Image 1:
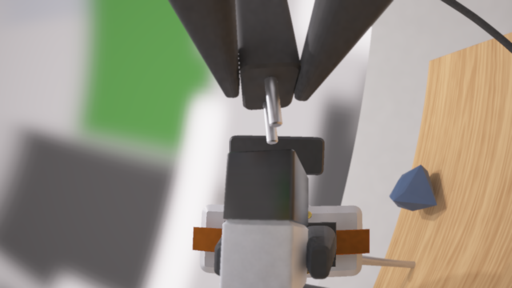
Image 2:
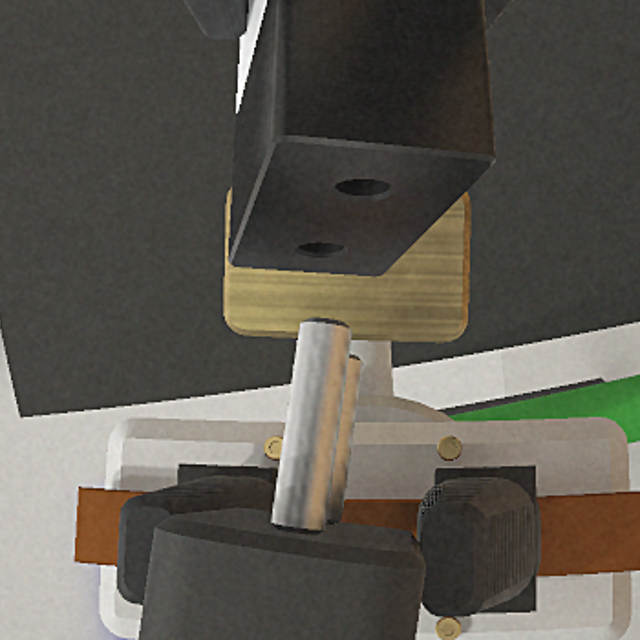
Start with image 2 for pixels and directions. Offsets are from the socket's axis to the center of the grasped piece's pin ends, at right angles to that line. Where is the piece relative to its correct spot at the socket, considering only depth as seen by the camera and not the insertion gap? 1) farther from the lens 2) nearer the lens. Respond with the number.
2

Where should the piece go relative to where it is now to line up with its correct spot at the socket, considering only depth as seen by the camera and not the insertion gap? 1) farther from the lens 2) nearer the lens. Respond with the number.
1

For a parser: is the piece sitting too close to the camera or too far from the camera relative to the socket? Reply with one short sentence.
It is too close to the camera.

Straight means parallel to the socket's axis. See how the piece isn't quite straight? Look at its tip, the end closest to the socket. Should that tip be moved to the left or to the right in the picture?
Left

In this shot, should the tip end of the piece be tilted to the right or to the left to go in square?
It should be tilted to the left.

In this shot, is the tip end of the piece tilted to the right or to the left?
It's tilted to the right.

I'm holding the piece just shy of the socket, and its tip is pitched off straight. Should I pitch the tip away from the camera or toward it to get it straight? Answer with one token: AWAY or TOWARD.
AWAY

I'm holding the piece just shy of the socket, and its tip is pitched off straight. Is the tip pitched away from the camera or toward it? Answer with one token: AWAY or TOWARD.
TOWARD
